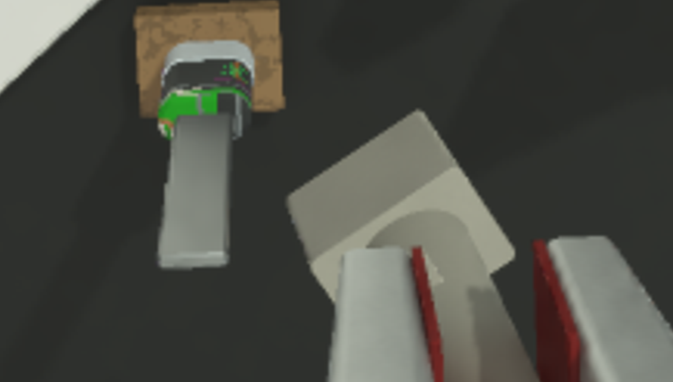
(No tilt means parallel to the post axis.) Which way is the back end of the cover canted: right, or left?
It's canted right.
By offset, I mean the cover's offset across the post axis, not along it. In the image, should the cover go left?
Yes
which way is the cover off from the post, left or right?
right
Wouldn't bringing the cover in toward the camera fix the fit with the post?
No
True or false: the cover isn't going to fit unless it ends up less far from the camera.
False
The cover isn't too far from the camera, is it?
No, it isn't.
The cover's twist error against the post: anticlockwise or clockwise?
The twist error is anticlockwise.
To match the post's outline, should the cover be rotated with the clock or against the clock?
with
